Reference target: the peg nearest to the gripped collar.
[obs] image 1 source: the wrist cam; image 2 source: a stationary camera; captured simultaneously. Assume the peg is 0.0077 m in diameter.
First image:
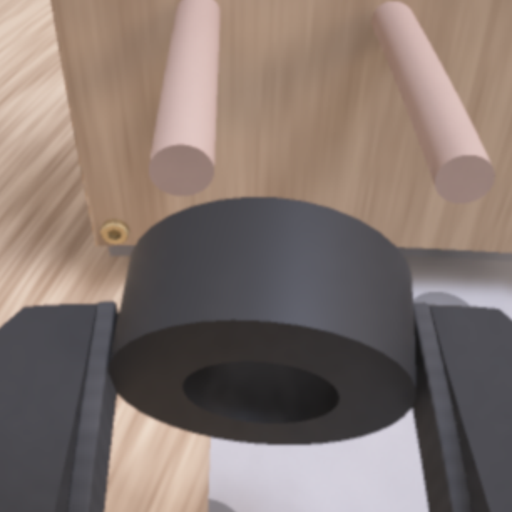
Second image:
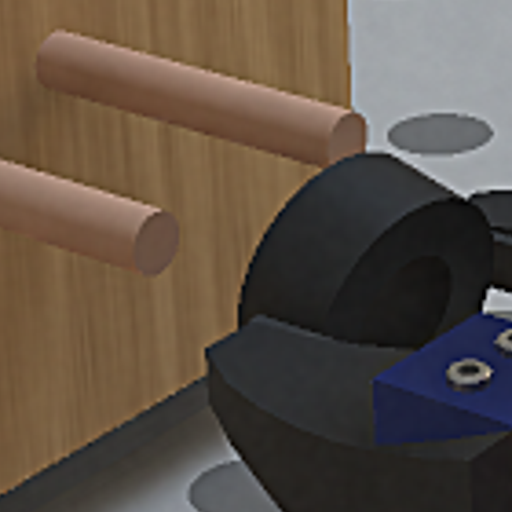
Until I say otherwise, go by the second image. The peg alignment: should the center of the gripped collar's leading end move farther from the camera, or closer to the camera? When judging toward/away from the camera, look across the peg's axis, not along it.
Closer
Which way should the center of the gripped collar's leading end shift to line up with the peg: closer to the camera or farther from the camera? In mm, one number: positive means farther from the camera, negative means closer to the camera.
-9
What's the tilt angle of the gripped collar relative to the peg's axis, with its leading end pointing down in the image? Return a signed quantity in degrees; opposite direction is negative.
-13
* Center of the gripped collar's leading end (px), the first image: (269, 285)
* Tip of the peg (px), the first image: (181, 171)
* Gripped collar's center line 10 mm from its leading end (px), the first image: (262, 374)
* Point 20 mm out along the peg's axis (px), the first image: (170, 293)
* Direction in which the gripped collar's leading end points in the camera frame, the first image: [0.09, -0.92, 0.38]
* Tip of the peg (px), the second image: (156, 243)
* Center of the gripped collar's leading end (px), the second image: (328, 265)
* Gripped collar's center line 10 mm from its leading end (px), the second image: (391, 305)
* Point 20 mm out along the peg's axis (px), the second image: (292, 287)
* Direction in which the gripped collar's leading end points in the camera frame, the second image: [-0.74, -0.43, 0.51]
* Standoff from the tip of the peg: 17 mm
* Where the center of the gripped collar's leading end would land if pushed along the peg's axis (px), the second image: (214, 229)
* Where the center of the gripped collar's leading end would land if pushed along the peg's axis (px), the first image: (264, 184)
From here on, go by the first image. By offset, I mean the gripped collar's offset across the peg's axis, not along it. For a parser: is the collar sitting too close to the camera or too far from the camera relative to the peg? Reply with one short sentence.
It is too far from the camera.
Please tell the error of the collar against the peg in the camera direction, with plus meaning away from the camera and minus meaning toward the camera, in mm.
+2 mm
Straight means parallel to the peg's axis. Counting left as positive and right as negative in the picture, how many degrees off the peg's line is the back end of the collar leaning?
5°
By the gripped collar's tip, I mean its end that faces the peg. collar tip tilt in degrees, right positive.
5
